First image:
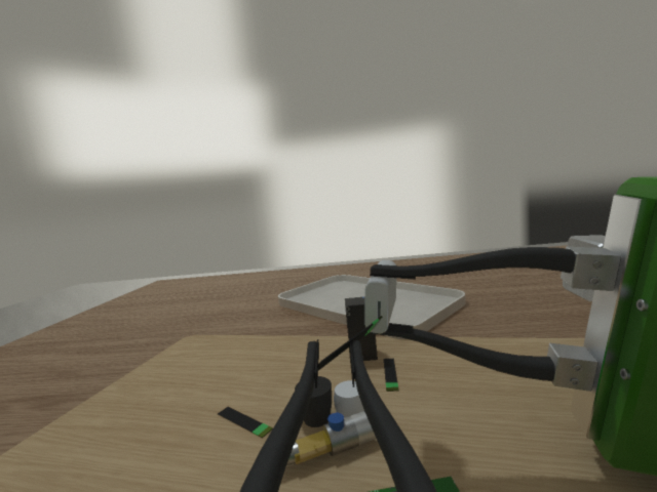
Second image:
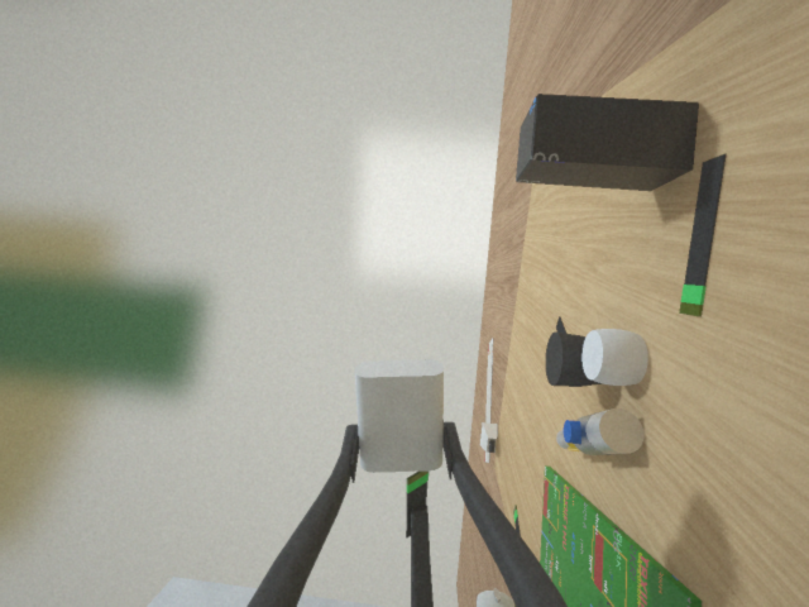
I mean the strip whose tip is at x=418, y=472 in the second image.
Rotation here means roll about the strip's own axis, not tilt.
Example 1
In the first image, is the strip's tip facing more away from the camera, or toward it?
Away
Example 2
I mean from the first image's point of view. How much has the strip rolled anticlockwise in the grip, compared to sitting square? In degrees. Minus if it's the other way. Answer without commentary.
-32
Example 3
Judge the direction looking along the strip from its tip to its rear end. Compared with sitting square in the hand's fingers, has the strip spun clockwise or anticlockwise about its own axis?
Anticlockwise
